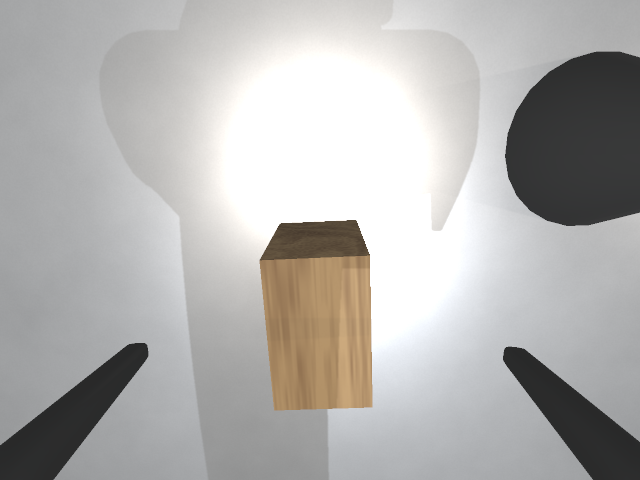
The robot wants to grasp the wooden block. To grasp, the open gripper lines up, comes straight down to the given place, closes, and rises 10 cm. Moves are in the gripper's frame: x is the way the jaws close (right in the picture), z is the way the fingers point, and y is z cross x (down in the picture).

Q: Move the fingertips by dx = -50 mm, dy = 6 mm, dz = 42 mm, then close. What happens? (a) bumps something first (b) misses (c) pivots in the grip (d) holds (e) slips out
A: a

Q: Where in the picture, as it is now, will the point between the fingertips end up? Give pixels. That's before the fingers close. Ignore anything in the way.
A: (205, 307)
